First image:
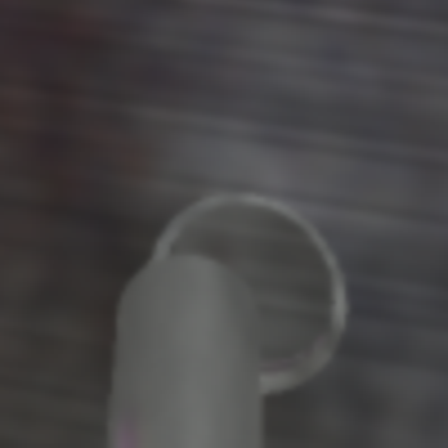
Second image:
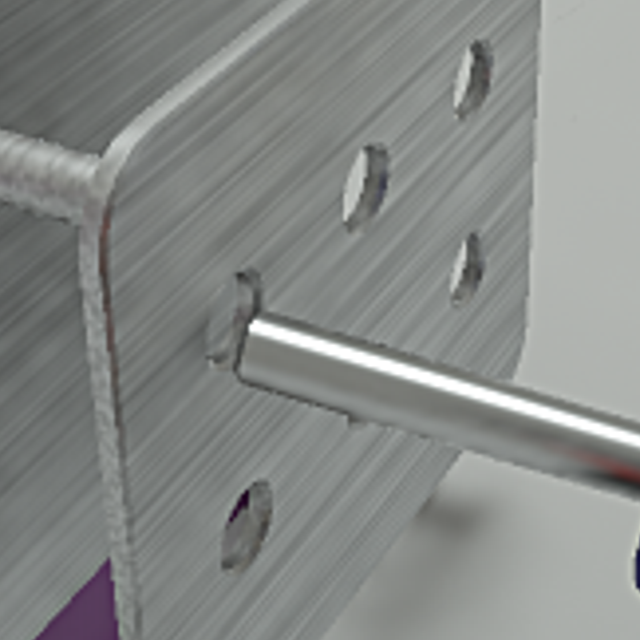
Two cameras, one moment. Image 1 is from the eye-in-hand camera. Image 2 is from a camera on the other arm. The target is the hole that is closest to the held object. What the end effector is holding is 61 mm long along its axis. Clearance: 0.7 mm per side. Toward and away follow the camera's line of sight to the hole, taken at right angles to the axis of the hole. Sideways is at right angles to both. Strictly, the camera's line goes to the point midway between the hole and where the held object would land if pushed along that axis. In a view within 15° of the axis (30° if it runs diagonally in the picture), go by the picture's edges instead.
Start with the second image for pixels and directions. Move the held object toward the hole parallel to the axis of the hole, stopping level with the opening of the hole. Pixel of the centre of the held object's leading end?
(221, 337)
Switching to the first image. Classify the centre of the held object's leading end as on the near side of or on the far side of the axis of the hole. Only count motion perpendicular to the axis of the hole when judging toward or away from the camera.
far side
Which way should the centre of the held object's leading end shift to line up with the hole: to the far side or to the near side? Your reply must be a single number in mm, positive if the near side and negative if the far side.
1.1
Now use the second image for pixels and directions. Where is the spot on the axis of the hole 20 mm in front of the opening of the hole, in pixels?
(470, 391)
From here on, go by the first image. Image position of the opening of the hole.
(246, 293)
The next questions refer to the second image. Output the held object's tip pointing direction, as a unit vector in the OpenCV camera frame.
[-0.96, -0.28, 0.03]
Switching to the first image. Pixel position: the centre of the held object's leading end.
(189, 311)
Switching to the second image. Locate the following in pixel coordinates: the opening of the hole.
(235, 319)
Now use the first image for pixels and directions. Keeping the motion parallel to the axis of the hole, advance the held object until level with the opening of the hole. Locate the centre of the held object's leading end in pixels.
(198, 293)
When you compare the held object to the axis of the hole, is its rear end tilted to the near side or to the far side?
far side
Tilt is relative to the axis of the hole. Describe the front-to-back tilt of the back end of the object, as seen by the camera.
Leaning away from the camera
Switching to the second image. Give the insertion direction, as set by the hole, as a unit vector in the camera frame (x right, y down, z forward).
[-0.92, -0.26, 0.28]
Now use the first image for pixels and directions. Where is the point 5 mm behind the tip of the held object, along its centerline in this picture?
(186, 381)
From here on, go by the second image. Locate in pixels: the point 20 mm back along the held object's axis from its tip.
(496, 419)
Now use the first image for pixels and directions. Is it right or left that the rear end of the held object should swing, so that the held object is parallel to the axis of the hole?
left
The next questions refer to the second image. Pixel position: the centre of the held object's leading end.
(244, 344)
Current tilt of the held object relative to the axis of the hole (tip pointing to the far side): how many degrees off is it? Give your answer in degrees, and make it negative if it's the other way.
-14.5
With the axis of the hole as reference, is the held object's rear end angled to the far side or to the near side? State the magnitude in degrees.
14.5° to the far side
